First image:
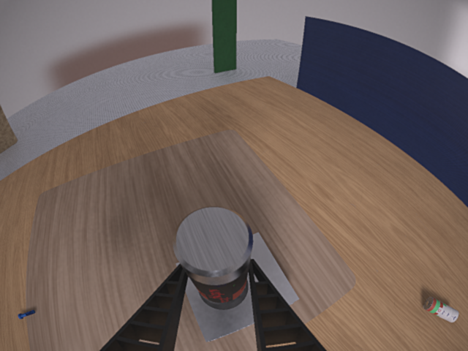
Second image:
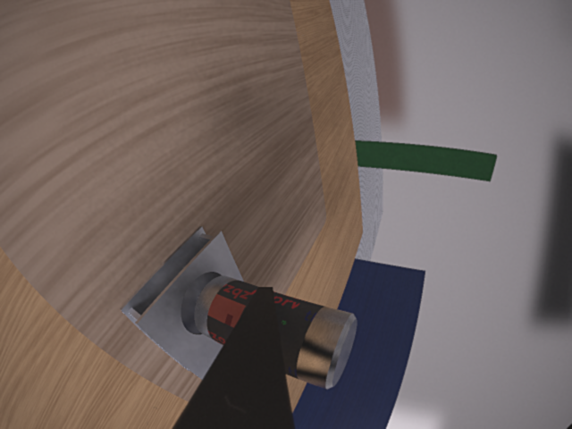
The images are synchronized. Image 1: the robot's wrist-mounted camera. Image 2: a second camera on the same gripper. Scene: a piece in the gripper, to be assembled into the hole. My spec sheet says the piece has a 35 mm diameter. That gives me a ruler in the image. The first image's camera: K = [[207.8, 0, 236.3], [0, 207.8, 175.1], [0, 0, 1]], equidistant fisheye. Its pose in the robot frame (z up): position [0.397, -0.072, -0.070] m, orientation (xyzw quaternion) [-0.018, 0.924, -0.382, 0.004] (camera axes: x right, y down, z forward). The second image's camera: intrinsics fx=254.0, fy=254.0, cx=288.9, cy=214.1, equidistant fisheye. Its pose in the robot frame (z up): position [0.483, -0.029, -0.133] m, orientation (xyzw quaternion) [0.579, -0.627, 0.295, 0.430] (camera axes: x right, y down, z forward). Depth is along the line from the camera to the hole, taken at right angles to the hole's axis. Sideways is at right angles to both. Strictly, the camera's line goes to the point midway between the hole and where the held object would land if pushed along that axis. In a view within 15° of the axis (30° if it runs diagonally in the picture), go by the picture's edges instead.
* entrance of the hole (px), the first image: (223, 285)
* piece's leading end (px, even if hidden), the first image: (221, 282)
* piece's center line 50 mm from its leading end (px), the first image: (216, 256)
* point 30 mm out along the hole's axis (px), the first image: (220, 274)
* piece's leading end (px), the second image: (215, 305)
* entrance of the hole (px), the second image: (206, 304)
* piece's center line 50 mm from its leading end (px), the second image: (298, 338)
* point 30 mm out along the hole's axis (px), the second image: (250, 323)
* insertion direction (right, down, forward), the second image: [-0.88, -0.13, 0.46]
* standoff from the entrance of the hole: 5.6 mm
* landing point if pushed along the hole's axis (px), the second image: (208, 301)
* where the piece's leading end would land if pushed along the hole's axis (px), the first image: (221, 284)

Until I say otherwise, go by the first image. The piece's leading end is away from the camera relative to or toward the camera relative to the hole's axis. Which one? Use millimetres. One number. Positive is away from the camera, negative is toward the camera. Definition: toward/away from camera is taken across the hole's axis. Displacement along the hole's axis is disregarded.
1.5

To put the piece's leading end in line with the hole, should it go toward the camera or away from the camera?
toward
